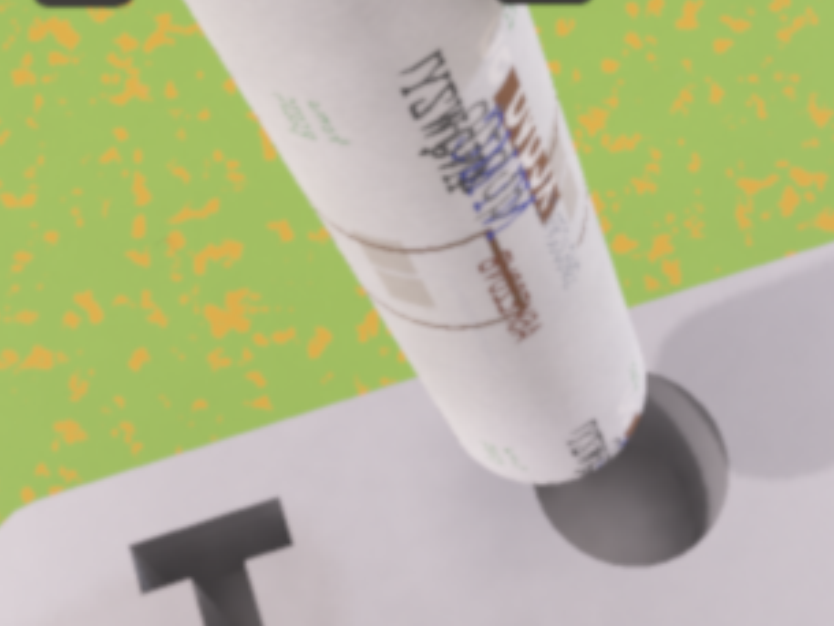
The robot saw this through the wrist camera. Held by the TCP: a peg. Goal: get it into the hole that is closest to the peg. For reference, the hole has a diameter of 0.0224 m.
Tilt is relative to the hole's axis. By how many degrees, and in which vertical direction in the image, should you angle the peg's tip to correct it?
6° up
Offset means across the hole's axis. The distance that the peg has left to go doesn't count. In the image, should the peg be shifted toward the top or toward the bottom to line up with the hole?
Toward the bottom
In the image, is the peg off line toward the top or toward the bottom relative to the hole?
Toward the top
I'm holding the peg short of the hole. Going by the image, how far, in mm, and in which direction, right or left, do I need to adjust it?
10.4 mm, right
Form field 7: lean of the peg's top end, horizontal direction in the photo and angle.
Left, 10°
